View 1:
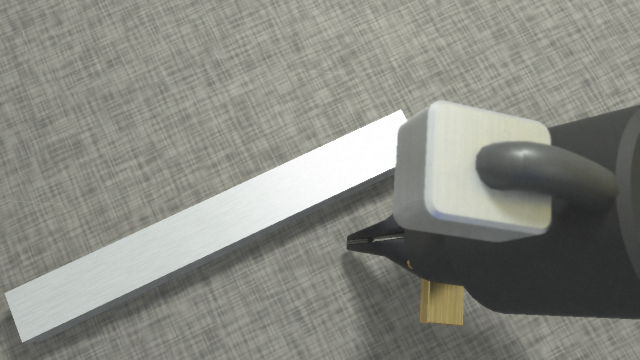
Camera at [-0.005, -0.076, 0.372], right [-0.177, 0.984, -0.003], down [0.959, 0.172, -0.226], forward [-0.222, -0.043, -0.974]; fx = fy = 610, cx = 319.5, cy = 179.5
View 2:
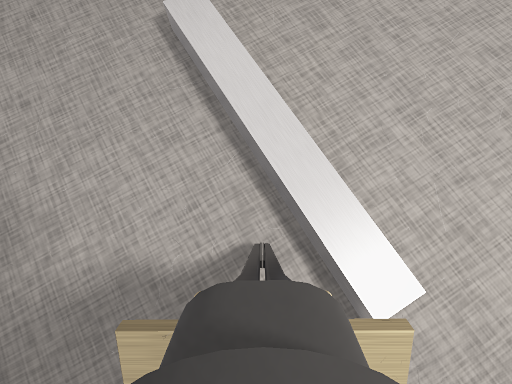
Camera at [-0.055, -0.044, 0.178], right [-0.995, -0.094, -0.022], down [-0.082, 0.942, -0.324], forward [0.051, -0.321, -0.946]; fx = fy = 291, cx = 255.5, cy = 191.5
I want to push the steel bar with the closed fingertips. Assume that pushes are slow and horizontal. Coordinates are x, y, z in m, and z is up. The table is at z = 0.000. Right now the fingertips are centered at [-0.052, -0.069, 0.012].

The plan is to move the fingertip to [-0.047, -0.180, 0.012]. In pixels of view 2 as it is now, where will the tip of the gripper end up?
[269, 84]

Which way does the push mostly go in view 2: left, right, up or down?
up

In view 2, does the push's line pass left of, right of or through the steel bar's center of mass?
Through it

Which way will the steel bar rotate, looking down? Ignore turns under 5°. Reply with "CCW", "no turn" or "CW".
no turn
